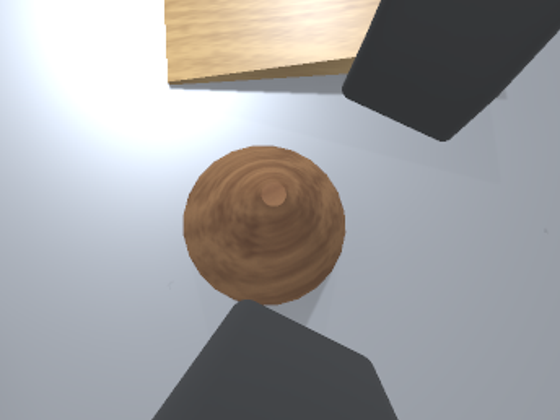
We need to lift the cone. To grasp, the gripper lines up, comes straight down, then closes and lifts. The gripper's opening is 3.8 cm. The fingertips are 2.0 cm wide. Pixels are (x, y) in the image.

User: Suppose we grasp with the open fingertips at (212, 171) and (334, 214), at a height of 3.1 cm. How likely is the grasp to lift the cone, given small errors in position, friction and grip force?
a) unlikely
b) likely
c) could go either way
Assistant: c
